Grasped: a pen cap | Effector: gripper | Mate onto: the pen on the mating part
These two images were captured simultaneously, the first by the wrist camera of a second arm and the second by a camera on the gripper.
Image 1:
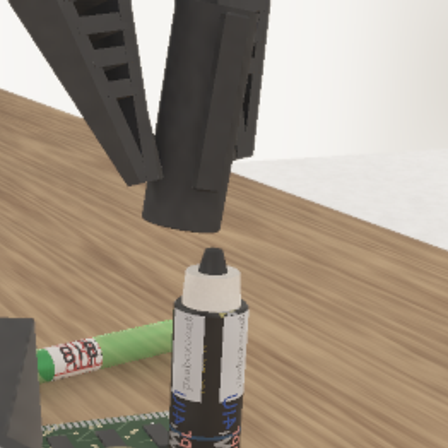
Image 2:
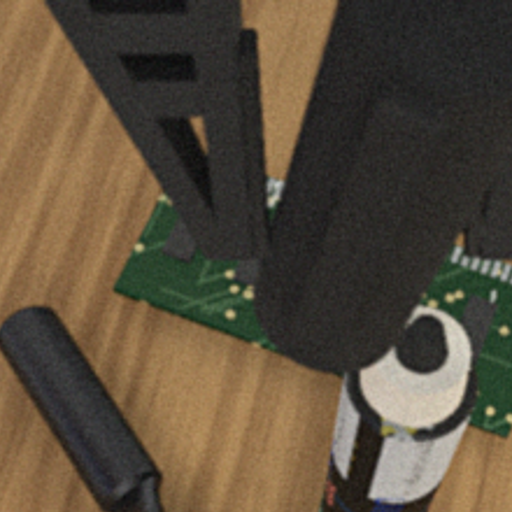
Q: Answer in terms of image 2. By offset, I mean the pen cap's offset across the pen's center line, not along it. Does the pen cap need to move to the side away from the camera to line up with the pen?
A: Yes
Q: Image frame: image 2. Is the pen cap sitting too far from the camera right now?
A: No
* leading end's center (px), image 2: (328,304)
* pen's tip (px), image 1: (214,249)
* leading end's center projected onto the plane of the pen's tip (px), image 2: (323,341)
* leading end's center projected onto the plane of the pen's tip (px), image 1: (179,260)
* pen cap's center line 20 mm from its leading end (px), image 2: (377,193)
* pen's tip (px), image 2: (427,328)
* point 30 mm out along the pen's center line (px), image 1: (221,108)
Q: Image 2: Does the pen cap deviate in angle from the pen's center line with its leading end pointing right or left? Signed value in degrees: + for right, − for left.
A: -9
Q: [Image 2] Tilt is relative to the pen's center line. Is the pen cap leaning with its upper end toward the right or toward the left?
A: Its upper end is leaning toward the right.
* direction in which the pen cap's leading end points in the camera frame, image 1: [-0.17, 0.93, 0.33]
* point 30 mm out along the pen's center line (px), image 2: (481,154)
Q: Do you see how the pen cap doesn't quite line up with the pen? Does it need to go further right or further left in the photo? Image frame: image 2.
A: It needs to go further right.
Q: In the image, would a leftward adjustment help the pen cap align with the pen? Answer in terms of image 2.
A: No
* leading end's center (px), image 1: (180,224)
